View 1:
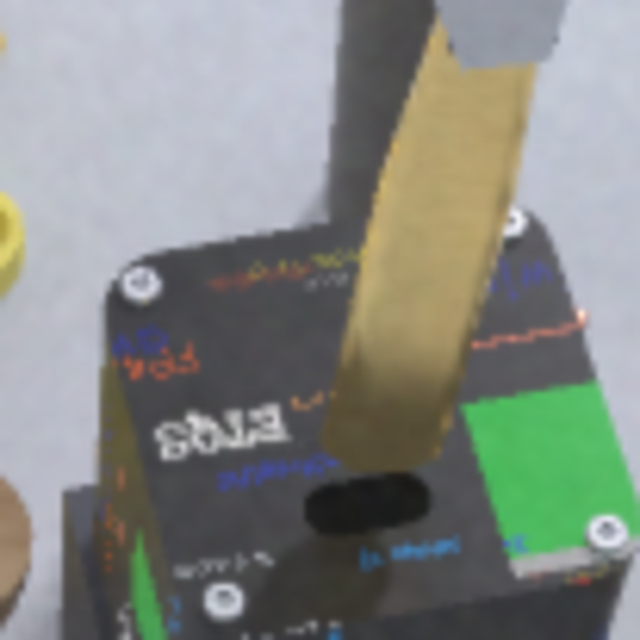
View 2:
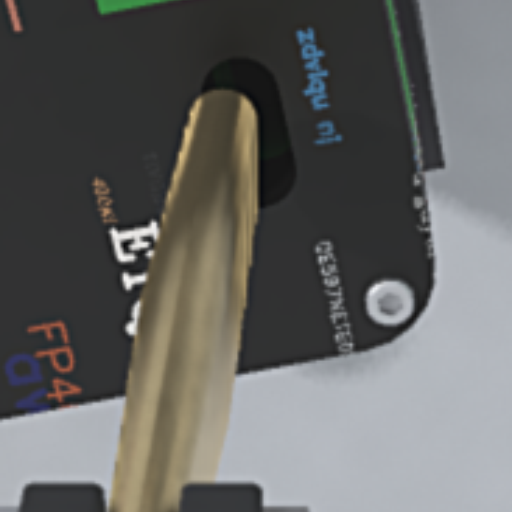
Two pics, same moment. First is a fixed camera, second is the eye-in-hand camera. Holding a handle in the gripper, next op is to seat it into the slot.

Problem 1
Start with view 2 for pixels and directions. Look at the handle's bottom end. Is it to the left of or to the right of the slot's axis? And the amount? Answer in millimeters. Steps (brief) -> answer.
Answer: Leading end at (225, 152), slot at (249, 133)
Gap along the axis ≈ 7.2 mm
Pushed straight in, it lands at (229, 128)
Its miss has a component of 20.6 px left
Scale that way ≈ 9.79 px/mm
Offset = 20.6 / 9.79 = 2.1 mm
=> 2.1 mm left

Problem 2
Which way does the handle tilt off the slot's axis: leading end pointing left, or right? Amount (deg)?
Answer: 1° right

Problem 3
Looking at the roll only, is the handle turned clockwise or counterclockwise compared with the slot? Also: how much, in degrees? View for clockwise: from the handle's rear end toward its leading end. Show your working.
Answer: Across its leading end, its midline runs from (206, 152) to (245, 152)
Matched to the slot, that would run from (206, 156) to (245, 148)
So it's rolled about 12° clockwise
=> 12° clockwise

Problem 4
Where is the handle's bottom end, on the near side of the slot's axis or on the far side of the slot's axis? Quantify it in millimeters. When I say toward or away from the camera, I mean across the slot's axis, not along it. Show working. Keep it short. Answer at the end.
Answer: View 2: leading end at (225, 152), slot at (249, 133)
View 1: leading end at (376, 458), slot at (367, 504)
Let g be the gap along the axis, d the offset away from view 2's camera, and s the offset to the right in view 2
s ≈ -2.1 mm
In view 2 it looks 2.1 mm out along the axis: 0.32 g + 0.95 d + 0.01 s = 2.1
In view 1 it looks 5.6 mm out along the axis: 0.54 g - 0.05 d - 0.84 s = 5.6
Solving: g = 7.1 mm, d = -0.2 mm
=> 0.2 mm to the near side

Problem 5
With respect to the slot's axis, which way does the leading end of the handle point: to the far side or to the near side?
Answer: Far side
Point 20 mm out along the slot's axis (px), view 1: (383, 415)
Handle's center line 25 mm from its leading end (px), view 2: (209, 234)
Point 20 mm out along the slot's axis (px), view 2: (241, 203)
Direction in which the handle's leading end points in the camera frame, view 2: [0.01, -0.33, 0.94]
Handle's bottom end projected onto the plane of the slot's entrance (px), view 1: (371, 490)

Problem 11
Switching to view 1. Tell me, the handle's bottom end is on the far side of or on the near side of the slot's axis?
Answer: Far side

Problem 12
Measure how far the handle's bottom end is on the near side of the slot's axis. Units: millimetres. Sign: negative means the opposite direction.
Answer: -2.1
